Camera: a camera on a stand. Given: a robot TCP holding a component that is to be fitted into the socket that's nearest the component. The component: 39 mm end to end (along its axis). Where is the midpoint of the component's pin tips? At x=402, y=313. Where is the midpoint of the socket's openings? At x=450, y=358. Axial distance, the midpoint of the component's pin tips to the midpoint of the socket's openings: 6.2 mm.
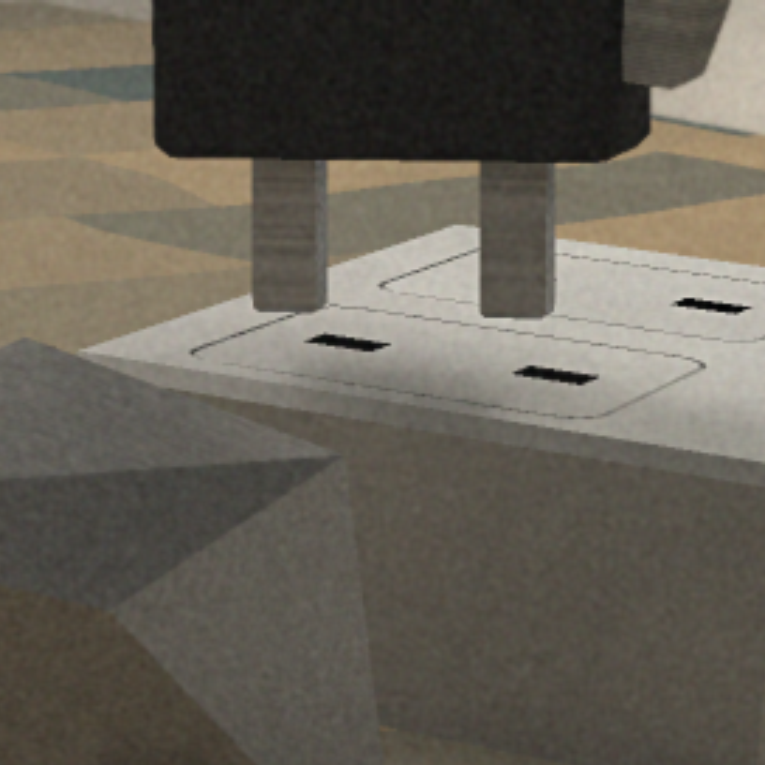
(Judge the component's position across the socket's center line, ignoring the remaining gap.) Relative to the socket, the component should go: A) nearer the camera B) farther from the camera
B

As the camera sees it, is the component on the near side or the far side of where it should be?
the near side

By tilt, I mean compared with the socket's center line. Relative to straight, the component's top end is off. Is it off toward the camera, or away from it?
away

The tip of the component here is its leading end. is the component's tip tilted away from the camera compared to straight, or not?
no

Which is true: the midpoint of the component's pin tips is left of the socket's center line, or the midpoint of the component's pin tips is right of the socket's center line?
left

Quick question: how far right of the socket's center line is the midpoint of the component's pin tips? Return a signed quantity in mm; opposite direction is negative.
-5

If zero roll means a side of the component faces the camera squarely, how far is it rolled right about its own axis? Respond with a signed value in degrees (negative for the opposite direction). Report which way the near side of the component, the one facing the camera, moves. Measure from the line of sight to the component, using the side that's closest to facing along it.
-15

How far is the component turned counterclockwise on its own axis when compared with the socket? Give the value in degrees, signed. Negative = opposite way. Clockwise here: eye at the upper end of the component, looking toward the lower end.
+9

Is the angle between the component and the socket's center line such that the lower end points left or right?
right
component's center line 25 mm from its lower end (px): x=402, y=44
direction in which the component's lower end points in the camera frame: [0.02, 0.97, 0.23]
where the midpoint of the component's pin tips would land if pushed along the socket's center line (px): x=397, y=377
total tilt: 6 degrees
